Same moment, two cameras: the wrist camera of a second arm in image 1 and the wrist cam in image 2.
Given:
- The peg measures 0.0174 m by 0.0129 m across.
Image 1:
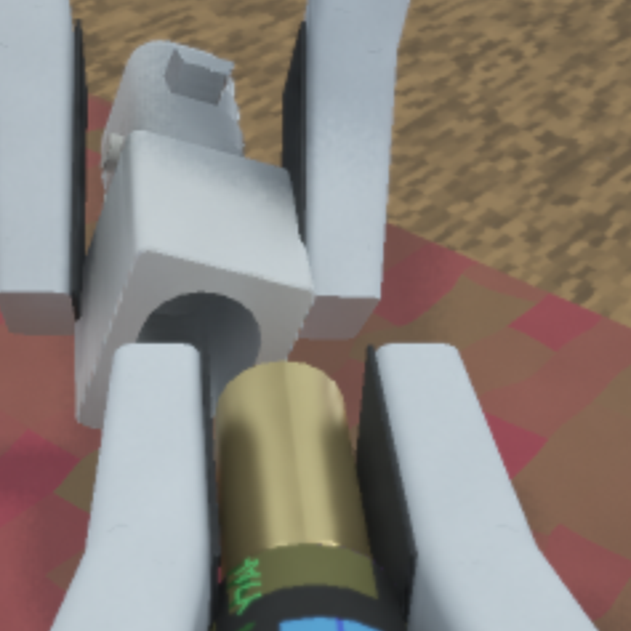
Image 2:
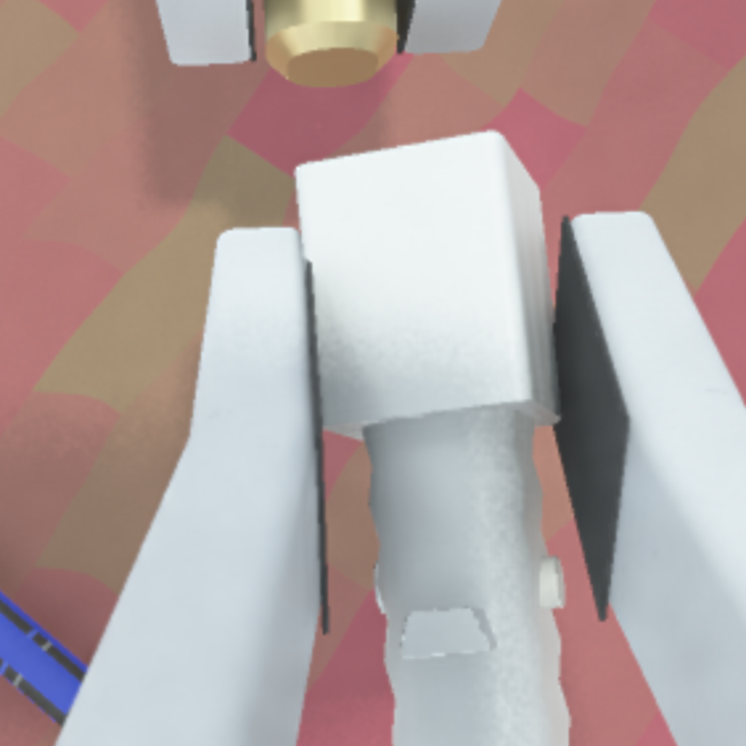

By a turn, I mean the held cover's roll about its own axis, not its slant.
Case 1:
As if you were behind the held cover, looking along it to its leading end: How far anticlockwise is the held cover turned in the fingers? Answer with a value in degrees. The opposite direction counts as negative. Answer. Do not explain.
17

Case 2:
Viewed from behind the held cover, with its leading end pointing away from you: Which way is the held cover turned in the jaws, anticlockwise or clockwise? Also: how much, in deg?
17 degrees anticlockwise

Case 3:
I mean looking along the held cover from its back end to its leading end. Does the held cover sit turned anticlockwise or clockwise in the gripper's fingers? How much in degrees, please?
17 degrees anticlockwise
